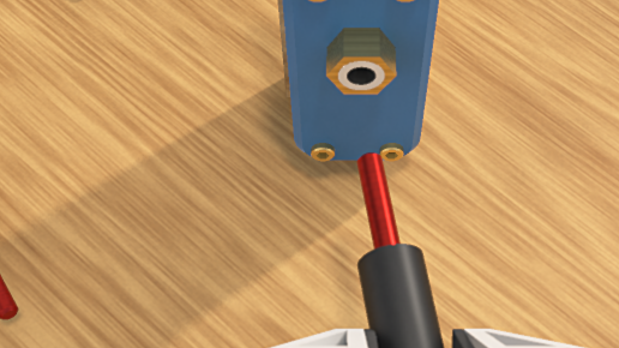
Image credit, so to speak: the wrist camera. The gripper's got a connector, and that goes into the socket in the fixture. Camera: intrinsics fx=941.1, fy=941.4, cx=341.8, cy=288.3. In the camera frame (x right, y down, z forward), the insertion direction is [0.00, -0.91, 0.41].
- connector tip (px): (368, 157)
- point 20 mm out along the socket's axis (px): (362, 184)
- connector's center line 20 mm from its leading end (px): (392, 272)
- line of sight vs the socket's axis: 53 deg

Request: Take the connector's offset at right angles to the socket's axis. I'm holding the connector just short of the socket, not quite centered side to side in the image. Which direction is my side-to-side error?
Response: Rightward.

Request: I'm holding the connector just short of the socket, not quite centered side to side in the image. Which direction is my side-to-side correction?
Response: Leftward.
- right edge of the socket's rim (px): (376, 75)
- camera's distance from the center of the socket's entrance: 15.4 cm

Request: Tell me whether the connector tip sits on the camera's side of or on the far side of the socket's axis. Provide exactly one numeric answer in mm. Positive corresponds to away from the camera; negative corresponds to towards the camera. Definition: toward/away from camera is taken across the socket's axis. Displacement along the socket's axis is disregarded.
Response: 0.4
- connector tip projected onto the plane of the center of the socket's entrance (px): (367, 77)
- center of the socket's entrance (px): (361, 75)
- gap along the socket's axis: 15.1 mm
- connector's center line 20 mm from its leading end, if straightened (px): (370, 275)

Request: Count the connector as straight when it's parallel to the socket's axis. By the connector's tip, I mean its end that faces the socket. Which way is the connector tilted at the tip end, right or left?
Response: Left

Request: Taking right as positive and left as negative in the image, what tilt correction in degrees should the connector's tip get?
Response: 9°
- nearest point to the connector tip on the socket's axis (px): (362, 156)

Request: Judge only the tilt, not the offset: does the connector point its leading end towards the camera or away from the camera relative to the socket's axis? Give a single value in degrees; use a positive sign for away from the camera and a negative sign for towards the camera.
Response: 1

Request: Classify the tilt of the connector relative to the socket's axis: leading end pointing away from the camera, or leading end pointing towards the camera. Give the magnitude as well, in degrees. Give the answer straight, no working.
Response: 1 deg away
